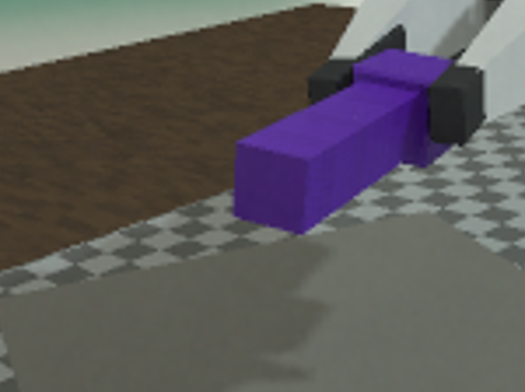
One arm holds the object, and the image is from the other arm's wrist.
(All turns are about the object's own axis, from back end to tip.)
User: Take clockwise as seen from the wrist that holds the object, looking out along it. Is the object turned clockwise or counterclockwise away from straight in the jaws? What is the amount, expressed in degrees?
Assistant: counterclockwise, 7°
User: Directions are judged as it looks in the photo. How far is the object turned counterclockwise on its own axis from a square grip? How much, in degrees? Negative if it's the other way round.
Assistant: -7
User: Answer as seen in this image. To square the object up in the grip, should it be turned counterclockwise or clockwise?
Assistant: counterclockwise
